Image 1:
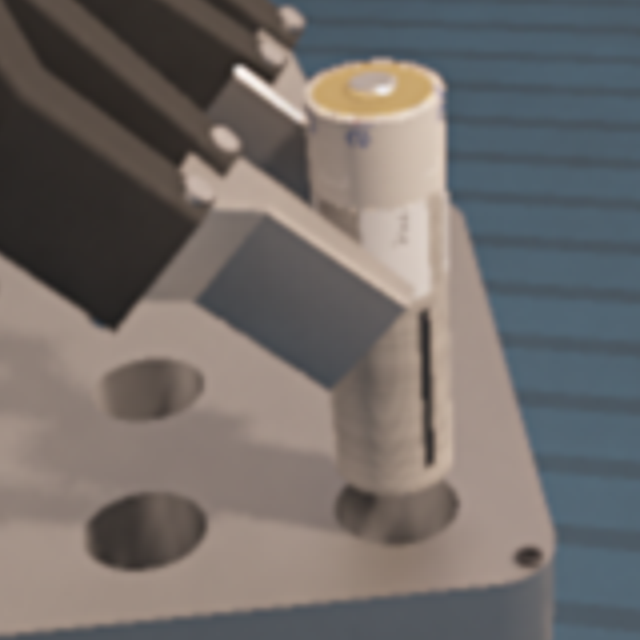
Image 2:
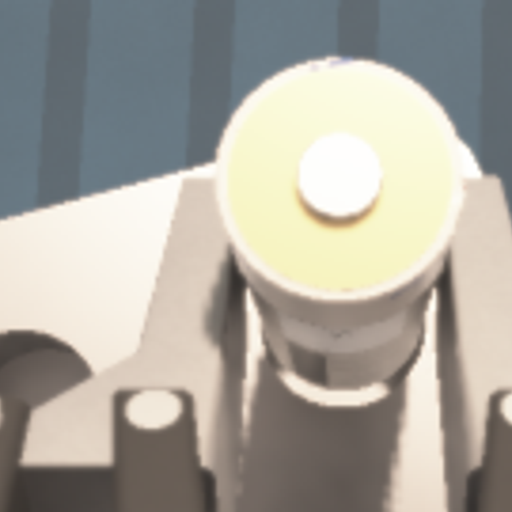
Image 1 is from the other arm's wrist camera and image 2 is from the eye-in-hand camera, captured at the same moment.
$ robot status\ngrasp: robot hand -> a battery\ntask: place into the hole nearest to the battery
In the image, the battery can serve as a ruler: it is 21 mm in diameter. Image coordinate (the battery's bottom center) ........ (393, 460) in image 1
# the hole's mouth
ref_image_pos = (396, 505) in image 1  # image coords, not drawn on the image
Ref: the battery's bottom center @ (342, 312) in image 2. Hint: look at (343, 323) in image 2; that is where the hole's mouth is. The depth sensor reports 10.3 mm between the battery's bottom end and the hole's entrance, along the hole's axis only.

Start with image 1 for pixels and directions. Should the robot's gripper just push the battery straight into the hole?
Yes. It's lined up and straight, so guide it straight in.
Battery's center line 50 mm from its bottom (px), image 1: (379, 207)
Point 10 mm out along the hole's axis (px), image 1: (394, 461)
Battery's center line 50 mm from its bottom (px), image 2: (340, 229)
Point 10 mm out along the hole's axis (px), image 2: (343, 312)
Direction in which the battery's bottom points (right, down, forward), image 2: [0.00, 0.16, 0.99]
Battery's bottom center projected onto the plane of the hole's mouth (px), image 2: (342, 324)
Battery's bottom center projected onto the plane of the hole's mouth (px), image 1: (396, 505)
